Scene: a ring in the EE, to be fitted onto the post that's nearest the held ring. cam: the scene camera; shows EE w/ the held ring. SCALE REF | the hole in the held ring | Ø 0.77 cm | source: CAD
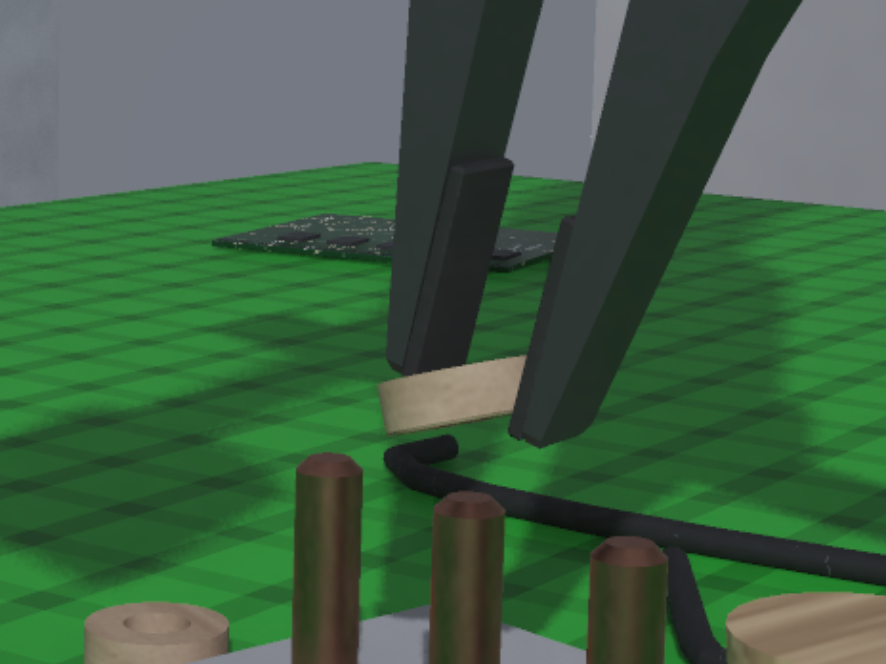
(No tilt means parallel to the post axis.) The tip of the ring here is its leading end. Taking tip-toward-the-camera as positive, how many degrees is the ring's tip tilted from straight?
13 degrees
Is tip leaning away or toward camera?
toward
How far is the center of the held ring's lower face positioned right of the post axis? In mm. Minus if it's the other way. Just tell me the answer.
0.1
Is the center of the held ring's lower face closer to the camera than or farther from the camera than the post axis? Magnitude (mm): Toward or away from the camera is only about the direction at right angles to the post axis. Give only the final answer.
4.4 mm closer
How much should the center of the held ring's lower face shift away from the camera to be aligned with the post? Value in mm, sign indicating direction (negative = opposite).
4.4
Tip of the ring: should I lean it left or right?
Left.
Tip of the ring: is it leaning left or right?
Right.
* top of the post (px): (469, 497)
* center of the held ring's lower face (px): (472, 421)
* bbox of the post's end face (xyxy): [446, 491, 492, 502]
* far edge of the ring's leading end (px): (476, 422)
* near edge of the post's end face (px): (469, 502)
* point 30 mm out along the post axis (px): (479, 184)
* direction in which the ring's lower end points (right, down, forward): [0.18, 0.97, -0.14]
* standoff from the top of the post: 8.3 mm
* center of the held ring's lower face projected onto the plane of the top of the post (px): (469, 508)
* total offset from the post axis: 4.4 mm
